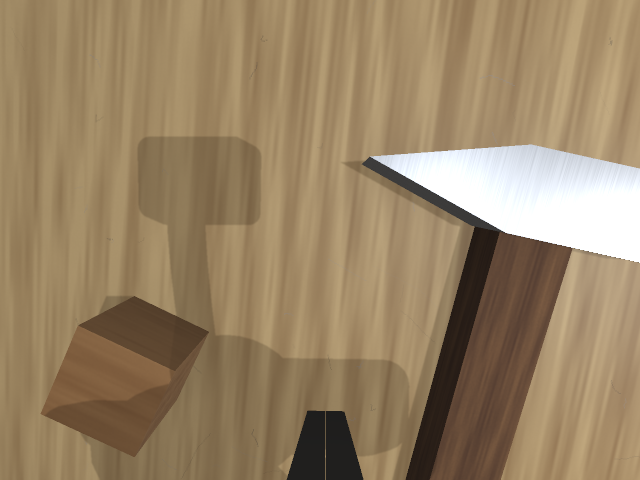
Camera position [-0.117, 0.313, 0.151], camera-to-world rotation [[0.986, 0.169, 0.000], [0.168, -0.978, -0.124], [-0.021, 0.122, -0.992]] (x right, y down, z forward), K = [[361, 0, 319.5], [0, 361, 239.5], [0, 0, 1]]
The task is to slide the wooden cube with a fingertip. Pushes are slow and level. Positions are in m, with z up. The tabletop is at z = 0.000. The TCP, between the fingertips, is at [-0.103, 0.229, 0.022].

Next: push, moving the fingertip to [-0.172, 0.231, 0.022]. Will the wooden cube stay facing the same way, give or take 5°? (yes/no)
yes
